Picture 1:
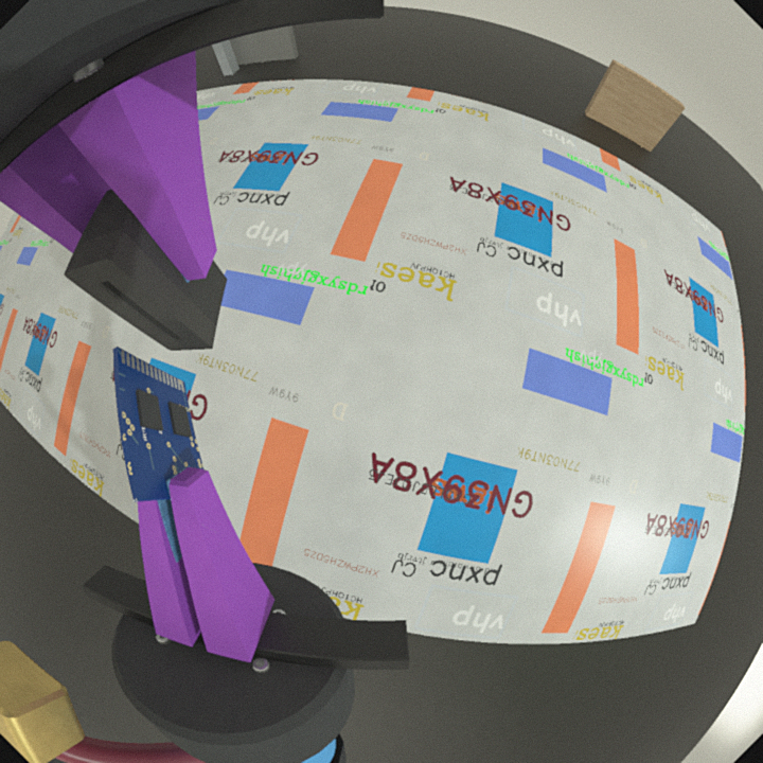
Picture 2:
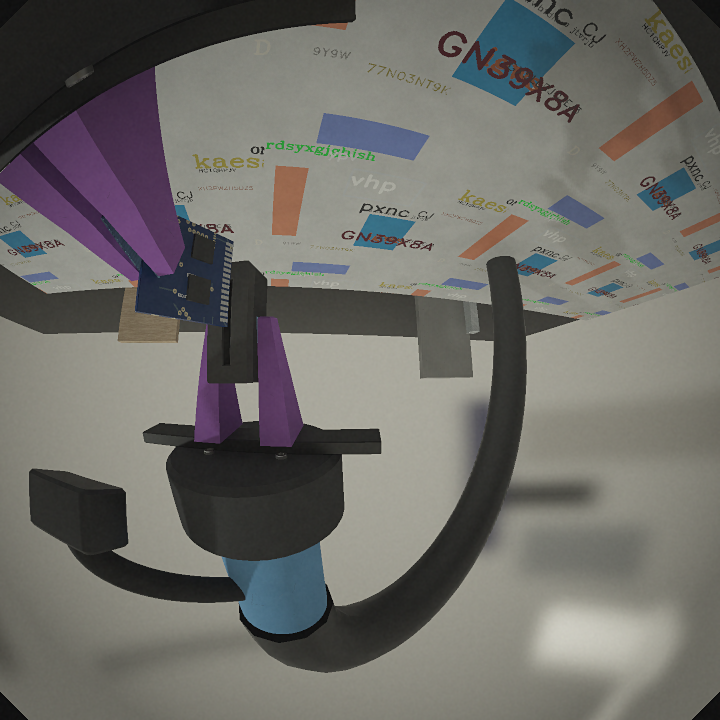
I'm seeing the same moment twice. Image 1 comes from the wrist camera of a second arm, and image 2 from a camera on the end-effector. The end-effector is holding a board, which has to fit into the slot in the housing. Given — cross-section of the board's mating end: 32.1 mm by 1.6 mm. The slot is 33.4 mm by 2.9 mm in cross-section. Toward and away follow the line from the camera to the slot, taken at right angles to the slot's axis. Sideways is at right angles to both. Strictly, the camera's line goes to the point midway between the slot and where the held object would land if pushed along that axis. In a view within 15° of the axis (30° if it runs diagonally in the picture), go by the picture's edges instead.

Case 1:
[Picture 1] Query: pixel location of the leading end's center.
[152, 367]
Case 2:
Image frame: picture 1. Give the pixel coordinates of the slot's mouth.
[145, 316]
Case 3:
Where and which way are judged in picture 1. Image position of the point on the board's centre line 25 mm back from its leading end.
[167, 455]
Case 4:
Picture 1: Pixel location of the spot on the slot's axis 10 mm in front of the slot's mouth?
[136, 354]
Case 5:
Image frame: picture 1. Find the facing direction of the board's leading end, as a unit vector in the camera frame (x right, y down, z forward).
[-0.37, -0.90, 0.24]
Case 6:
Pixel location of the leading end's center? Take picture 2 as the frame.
[228, 282]
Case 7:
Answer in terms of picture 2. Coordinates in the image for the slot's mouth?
[226, 320]
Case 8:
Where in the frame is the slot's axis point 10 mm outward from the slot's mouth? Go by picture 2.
[215, 316]
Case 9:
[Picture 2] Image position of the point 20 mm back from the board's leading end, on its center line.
[185, 268]
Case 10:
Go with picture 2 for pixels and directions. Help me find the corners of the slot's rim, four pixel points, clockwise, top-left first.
[225, 279], [232, 278], [229, 364], [222, 364]
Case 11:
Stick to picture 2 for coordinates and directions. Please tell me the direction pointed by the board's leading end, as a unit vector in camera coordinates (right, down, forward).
[0.37, 0.04, 0.93]
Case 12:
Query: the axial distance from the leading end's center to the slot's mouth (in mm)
9.2 mm
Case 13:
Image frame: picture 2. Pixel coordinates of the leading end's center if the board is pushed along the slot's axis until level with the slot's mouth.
[238, 289]
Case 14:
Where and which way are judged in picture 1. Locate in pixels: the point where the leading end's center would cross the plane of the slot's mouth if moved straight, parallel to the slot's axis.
[159, 336]
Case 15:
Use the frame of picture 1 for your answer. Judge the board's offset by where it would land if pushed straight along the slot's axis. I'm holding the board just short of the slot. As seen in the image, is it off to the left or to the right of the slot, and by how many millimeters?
To the right, 5.1 mm
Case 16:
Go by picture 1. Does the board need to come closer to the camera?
Yes.
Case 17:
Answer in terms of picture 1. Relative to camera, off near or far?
Far
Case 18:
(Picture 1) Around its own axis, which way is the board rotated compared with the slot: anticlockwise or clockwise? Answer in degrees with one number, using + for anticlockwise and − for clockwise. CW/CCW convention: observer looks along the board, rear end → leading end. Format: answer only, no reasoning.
0.0
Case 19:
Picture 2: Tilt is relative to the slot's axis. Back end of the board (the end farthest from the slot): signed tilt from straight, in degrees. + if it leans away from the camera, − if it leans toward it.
19.2°
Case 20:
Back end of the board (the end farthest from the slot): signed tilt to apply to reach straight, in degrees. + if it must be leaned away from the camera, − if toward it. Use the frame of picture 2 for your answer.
-19.2°
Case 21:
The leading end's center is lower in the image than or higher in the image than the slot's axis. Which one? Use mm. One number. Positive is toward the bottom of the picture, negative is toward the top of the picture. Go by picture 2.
-12.7
